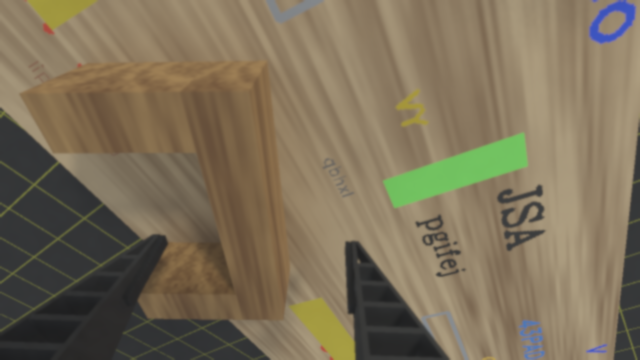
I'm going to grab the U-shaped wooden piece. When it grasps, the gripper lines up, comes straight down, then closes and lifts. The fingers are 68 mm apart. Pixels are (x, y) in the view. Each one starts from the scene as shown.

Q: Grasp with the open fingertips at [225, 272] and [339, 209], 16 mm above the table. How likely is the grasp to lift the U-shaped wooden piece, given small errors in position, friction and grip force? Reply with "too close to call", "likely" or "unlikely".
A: unlikely

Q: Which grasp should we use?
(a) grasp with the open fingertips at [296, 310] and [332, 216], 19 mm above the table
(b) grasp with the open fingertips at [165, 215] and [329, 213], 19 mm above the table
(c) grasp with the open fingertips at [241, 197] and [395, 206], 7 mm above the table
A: (b)

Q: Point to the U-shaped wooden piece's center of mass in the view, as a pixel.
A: [217, 209]
